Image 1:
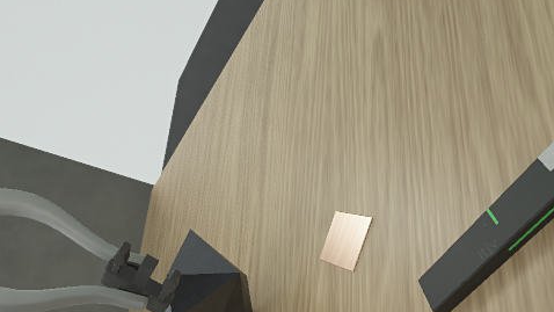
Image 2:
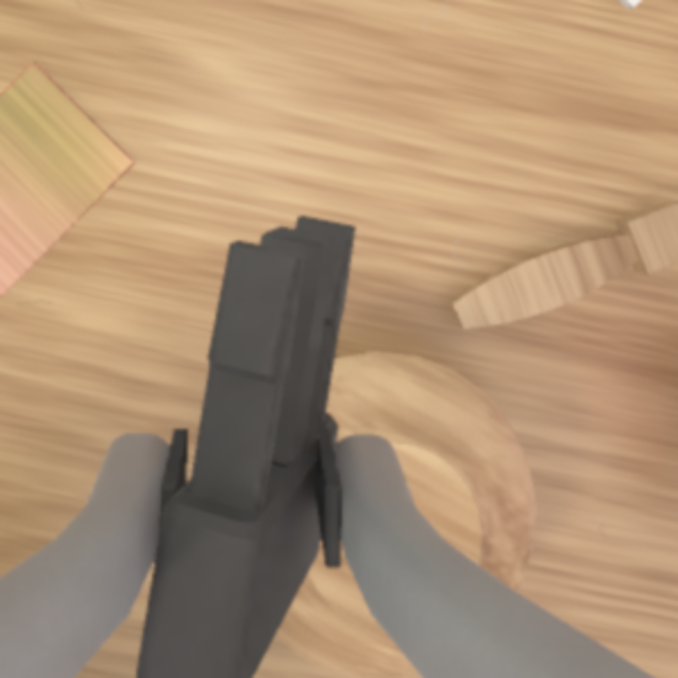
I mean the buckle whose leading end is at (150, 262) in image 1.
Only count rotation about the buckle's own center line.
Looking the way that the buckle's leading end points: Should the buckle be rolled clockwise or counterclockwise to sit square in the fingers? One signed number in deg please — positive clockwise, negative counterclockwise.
+16
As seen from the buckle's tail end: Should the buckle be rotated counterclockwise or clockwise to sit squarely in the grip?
clockwise
